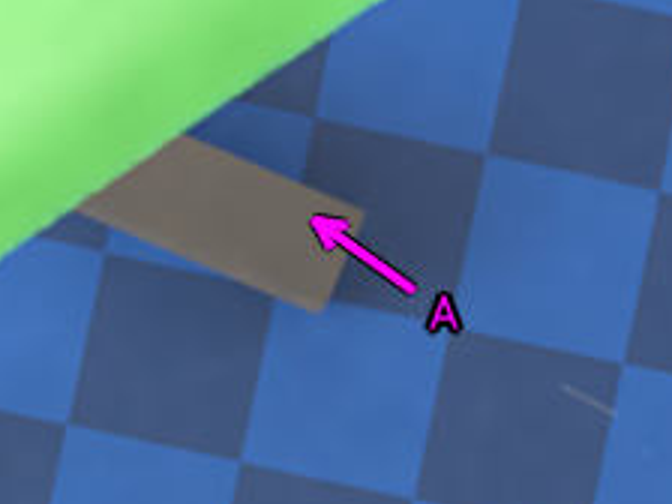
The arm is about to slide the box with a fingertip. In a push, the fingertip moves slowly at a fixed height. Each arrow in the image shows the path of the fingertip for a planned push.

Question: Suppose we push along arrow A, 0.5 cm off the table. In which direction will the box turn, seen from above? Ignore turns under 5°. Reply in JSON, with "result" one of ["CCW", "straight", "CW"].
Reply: {"result": "CCW"}
